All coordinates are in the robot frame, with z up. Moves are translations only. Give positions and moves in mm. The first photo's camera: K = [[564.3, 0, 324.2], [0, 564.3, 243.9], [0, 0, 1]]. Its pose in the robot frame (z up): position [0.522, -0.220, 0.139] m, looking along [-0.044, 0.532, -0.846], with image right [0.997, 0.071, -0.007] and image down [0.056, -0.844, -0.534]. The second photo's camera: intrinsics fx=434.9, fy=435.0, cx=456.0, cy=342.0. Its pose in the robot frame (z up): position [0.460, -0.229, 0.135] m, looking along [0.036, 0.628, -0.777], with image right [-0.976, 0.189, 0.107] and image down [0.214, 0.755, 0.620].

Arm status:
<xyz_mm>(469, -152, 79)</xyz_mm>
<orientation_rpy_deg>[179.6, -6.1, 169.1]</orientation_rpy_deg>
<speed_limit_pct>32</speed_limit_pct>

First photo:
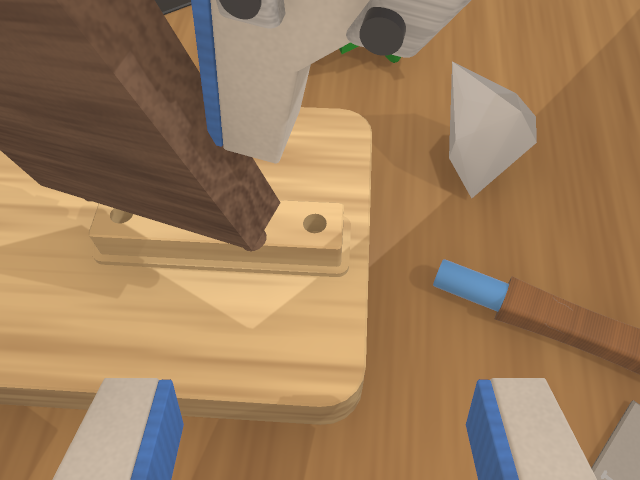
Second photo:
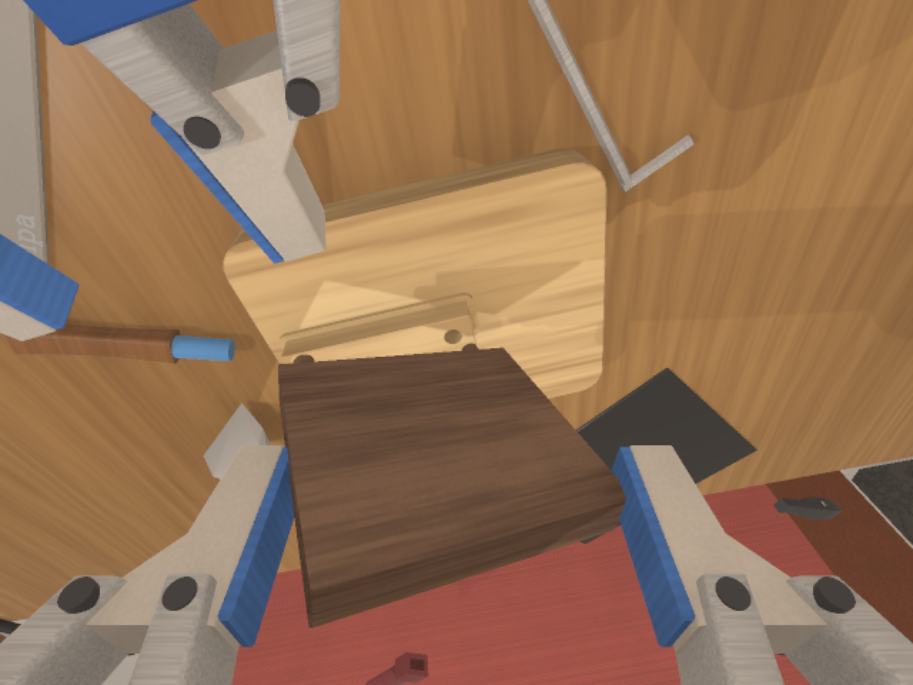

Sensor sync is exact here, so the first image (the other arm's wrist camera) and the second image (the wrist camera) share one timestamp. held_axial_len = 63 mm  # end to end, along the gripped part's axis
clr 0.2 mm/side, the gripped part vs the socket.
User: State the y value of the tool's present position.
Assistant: -152 mm

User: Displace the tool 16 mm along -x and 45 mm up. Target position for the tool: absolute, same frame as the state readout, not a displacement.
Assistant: (453, -152, 124)
